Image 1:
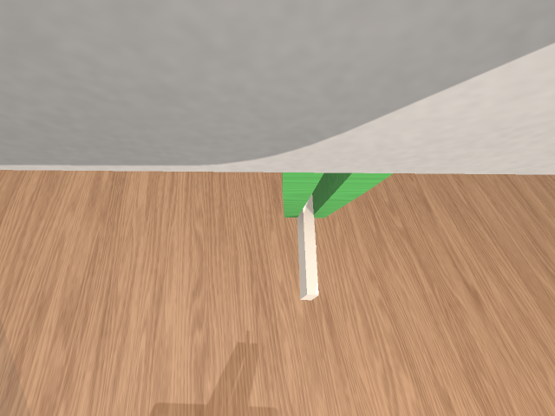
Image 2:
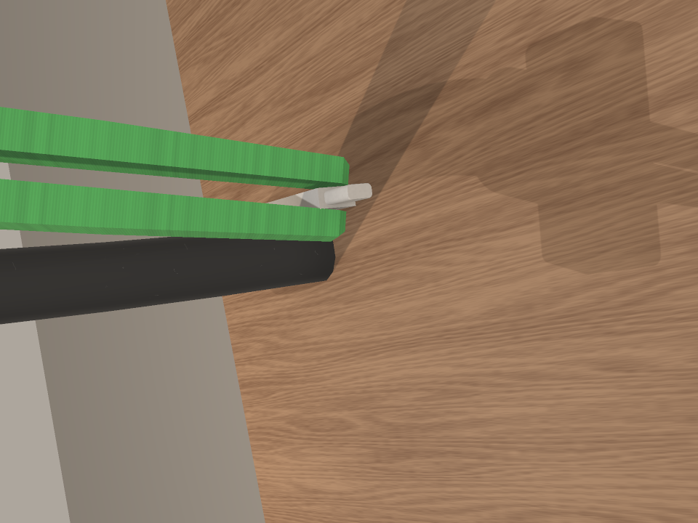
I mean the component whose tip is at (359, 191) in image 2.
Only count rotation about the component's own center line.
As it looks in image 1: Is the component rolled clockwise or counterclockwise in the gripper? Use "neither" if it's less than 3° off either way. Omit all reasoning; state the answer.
clockwise
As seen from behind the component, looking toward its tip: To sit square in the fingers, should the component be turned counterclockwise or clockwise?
counterclockwise
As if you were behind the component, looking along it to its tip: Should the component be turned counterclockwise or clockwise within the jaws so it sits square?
counterclockwise
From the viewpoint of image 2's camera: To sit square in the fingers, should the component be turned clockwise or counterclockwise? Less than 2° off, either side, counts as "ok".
clockwise
